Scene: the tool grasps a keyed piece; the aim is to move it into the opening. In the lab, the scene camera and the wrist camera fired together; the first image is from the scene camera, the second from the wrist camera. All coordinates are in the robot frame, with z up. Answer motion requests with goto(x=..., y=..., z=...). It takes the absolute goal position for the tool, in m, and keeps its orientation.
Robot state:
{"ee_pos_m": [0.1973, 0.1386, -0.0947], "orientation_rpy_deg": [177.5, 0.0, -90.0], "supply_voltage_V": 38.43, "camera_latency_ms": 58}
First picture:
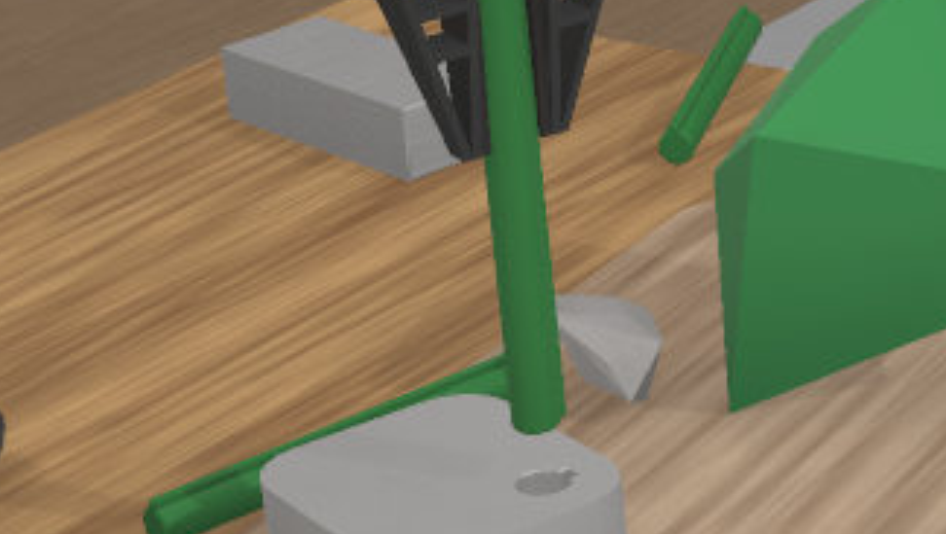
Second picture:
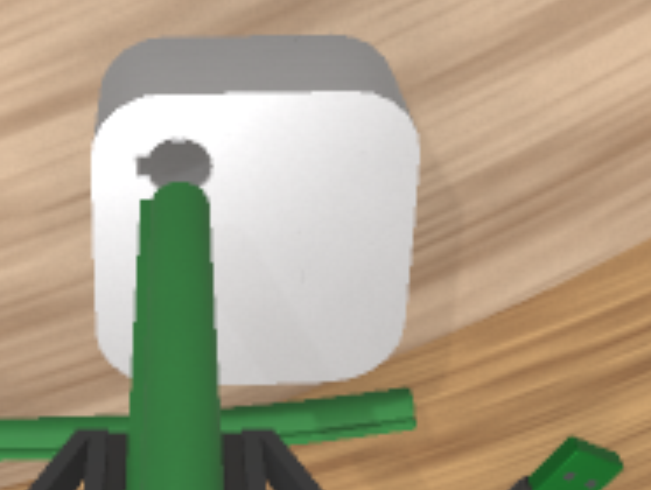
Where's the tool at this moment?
[0.1973, 0.1386, -0.0947]
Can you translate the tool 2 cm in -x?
goto(x=0.1773, y=0.1386, z=-0.0947)
